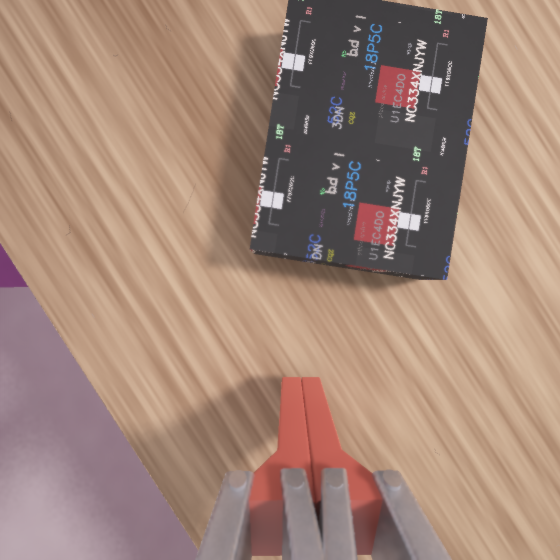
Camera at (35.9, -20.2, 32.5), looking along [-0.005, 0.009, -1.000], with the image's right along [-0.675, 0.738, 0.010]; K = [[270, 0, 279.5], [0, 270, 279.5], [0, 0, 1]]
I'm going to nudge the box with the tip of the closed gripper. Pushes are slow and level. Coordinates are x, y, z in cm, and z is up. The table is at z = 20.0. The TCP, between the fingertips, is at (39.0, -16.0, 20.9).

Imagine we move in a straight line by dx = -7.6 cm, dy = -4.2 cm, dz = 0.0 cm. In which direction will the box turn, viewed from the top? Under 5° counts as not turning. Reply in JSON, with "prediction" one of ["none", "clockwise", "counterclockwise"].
{"prediction": "none"}

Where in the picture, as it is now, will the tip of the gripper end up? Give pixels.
(347, 202)

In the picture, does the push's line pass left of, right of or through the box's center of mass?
Through it

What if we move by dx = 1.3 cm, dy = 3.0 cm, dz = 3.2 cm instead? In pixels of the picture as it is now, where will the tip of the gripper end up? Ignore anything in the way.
(351, 541)

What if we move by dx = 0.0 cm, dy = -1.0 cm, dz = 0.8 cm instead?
(282, 391)
